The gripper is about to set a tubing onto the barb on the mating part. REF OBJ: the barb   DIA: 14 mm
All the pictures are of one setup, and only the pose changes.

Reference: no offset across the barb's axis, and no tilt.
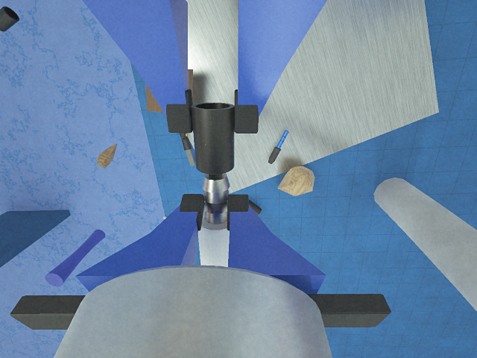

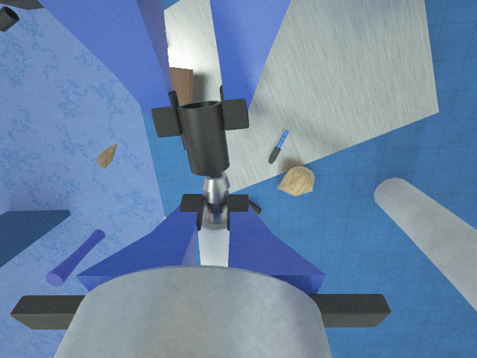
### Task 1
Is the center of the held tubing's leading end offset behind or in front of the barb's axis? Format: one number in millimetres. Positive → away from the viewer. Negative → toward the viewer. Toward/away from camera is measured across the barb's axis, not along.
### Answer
-3.3
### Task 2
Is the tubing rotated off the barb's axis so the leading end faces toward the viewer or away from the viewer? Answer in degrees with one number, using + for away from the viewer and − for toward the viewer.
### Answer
-1
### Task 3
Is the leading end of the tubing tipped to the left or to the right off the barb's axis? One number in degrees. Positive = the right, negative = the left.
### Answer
7

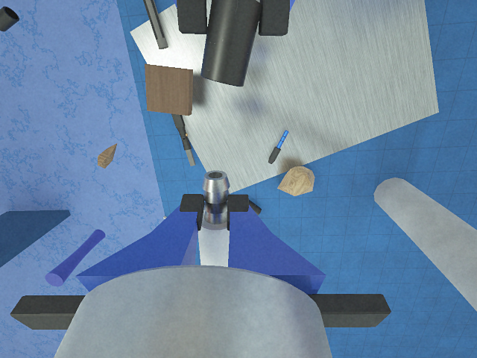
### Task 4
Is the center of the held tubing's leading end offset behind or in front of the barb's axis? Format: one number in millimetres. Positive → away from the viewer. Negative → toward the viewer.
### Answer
2.6
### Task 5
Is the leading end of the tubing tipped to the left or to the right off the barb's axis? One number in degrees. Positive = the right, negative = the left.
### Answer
-13

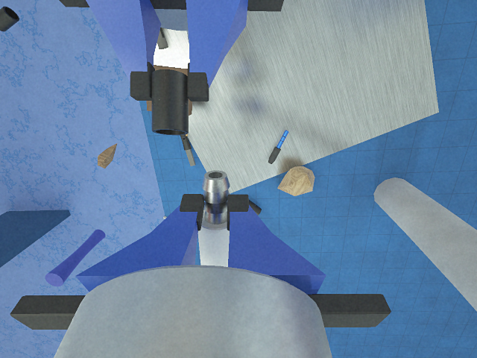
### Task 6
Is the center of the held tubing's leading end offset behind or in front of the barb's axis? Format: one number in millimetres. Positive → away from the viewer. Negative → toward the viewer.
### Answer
19.6
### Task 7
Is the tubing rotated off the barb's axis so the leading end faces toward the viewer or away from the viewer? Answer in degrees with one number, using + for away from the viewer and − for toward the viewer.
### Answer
-25
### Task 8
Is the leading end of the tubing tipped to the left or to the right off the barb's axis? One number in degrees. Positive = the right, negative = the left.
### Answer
-5

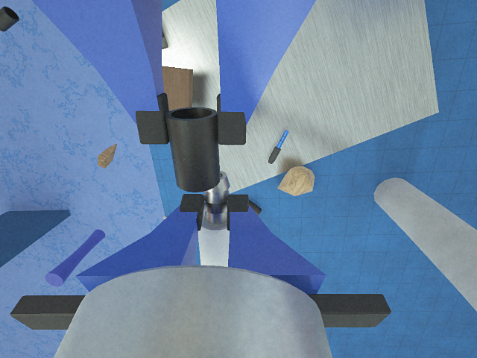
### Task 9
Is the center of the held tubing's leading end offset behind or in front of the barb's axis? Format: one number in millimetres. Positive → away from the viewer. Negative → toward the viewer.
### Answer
-14.2
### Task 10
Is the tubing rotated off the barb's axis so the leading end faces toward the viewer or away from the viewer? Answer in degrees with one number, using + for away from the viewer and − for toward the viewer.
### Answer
3
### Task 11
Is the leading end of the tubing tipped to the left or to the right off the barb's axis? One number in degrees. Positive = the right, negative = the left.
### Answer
1

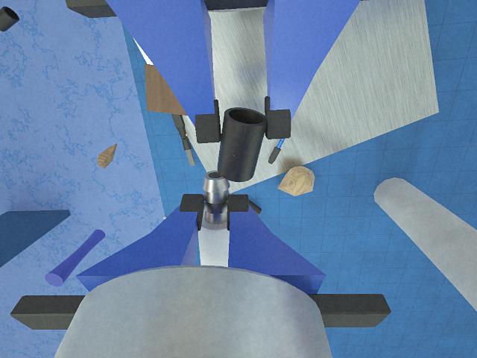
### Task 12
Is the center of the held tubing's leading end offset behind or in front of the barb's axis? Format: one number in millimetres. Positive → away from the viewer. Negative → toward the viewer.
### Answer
0.0
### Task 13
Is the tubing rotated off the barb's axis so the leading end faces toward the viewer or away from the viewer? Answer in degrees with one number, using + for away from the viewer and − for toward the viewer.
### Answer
11
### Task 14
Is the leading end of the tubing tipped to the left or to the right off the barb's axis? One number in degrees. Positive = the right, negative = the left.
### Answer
-8

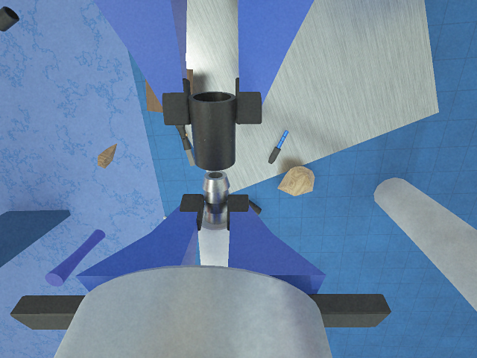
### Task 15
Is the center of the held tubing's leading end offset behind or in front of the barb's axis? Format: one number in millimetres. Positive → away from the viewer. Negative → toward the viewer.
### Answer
-4.7
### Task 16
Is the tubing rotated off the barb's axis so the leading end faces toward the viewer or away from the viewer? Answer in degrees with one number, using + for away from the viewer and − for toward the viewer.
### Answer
6
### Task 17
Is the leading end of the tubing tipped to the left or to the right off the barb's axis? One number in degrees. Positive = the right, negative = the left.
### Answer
0

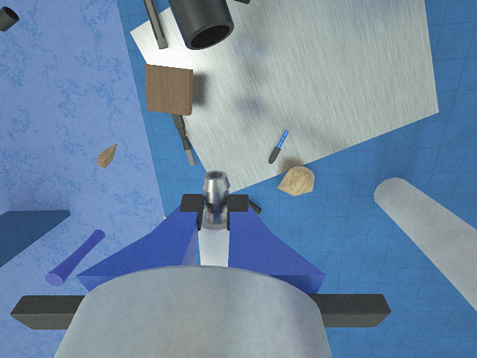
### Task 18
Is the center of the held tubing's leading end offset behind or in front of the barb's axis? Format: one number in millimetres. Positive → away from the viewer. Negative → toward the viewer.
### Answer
-7.4
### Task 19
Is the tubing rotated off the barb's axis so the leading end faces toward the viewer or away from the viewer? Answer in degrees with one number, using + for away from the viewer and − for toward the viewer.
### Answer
-16
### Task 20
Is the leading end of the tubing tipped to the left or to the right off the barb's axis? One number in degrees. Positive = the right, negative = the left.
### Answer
20
